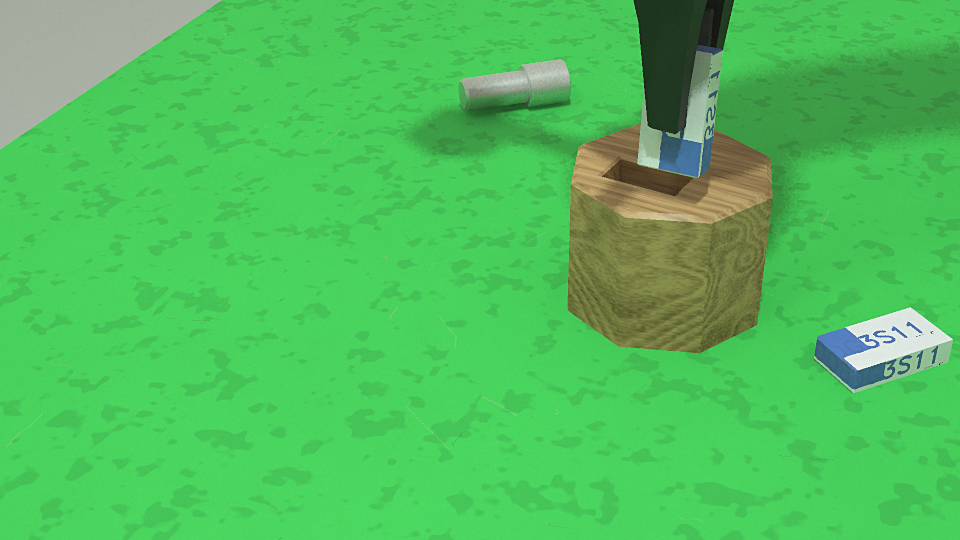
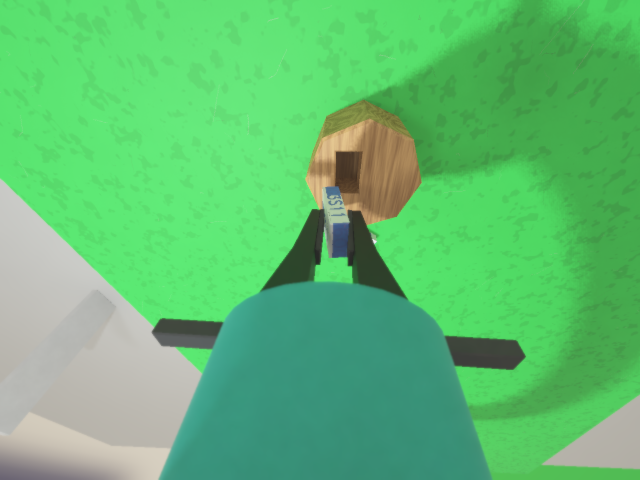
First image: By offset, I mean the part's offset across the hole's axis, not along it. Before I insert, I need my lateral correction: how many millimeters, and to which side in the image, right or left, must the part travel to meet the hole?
8.3 mm, left
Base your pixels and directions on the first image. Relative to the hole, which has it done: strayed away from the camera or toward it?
toward
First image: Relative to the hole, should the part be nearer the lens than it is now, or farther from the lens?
Farther
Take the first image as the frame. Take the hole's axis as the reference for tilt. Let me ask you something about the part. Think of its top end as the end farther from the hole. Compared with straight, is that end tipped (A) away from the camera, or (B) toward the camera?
A
